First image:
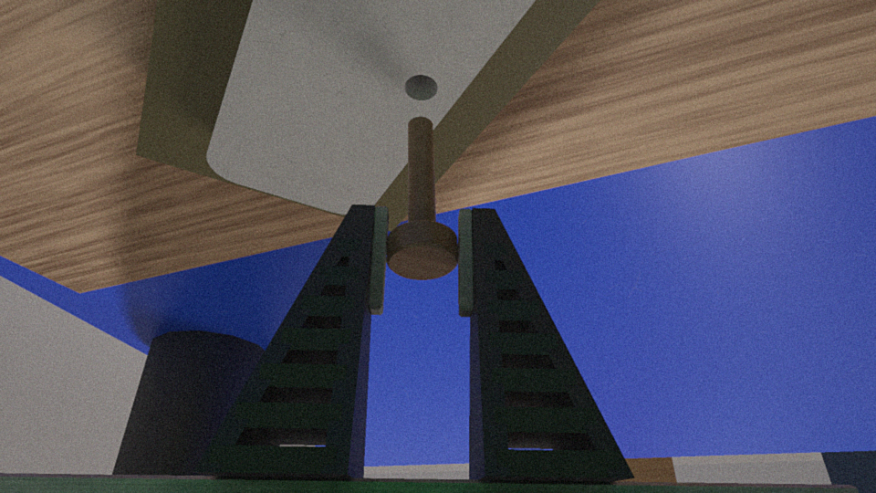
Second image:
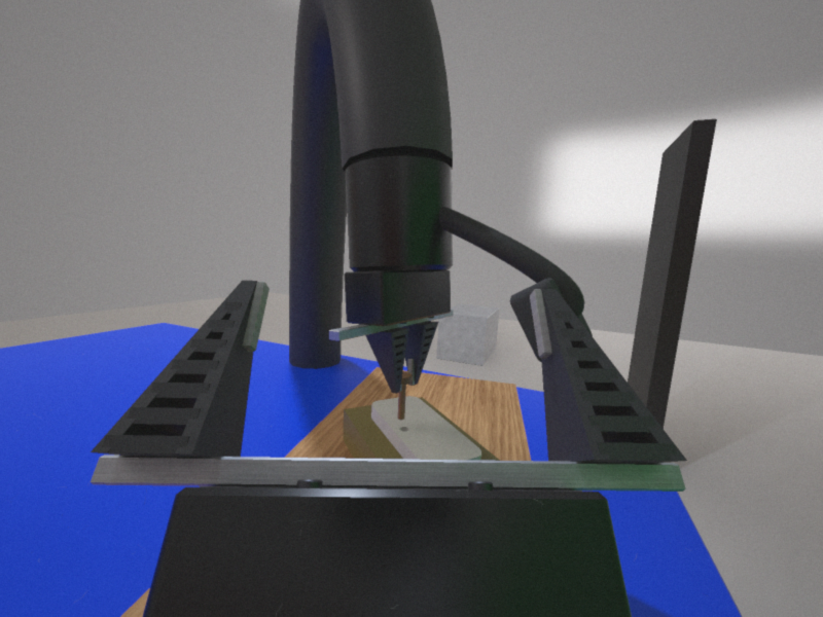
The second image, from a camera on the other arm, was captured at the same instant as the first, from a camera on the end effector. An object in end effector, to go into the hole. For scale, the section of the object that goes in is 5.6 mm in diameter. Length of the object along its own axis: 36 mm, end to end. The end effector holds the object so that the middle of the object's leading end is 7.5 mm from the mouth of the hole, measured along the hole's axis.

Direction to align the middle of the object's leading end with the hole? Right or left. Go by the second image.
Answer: Right

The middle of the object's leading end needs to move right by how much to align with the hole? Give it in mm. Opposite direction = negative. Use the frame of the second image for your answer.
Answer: 3.0
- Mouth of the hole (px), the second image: (404, 429)
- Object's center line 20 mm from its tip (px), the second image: (402, 394)
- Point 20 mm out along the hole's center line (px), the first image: (418, 156)
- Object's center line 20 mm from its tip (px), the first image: (421, 196)
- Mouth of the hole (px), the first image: (421, 88)

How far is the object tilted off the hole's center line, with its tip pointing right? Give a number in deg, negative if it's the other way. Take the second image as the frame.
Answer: 0
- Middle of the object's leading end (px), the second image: (401, 418)

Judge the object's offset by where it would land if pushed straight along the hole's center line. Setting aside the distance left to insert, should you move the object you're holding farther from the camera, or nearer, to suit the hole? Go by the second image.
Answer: Nearer

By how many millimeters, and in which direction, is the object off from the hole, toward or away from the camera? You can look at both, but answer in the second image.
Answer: 2.1 mm away from the camera
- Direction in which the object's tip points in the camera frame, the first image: [-0.03, -0.84, 0.54]
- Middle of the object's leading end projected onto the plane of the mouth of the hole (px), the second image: (400, 427)
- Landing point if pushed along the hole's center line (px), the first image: (421, 100)
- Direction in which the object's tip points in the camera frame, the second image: [-0.04, 0.98, 0.20]
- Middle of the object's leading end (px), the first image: (420, 124)

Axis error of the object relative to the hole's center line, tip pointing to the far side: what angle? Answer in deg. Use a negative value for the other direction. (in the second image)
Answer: 2

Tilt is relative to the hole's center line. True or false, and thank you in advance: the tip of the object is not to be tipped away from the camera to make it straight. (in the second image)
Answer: True

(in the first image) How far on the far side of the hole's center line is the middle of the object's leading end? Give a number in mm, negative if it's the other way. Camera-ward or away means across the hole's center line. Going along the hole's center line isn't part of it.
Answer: 3.7
